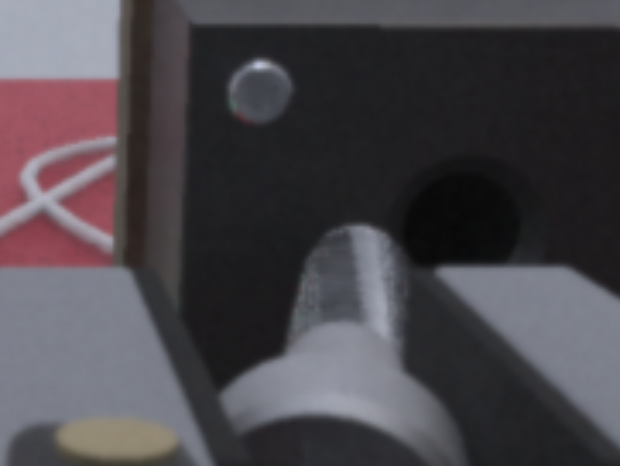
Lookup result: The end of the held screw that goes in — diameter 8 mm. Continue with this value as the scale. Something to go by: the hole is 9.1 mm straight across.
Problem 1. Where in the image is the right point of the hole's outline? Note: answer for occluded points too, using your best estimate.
[525, 235]
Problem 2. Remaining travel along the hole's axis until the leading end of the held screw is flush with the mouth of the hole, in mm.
2 mm
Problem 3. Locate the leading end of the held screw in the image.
[356, 274]
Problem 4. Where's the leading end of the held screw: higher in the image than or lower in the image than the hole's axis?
lower
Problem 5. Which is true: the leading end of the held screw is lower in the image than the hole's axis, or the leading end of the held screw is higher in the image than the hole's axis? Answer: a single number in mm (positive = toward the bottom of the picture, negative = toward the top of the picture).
3
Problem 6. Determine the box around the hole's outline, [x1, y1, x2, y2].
[406, 177, 525, 290]
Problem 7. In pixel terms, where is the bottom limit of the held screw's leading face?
[353, 322]
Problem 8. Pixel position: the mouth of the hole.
[466, 234]
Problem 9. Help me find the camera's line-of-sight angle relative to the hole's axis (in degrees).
19°
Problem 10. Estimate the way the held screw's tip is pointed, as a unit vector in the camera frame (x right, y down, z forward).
[0.25, -0.26, 0.93]
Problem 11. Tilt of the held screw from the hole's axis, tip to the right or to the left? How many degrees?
right, 11°
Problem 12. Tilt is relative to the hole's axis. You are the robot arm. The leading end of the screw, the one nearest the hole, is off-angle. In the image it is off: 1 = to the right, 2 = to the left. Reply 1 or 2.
1
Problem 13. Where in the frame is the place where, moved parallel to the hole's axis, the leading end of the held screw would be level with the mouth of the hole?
[351, 266]
